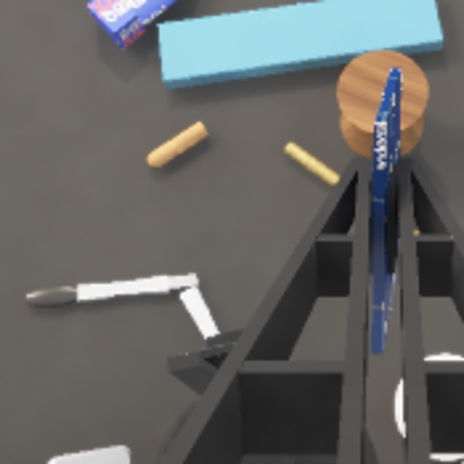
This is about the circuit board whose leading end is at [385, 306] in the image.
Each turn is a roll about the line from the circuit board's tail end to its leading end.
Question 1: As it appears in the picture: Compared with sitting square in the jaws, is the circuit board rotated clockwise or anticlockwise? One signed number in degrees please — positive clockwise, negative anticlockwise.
5.3

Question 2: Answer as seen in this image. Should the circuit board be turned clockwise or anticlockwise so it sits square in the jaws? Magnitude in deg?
Anticlockwise, 5.3 degrees
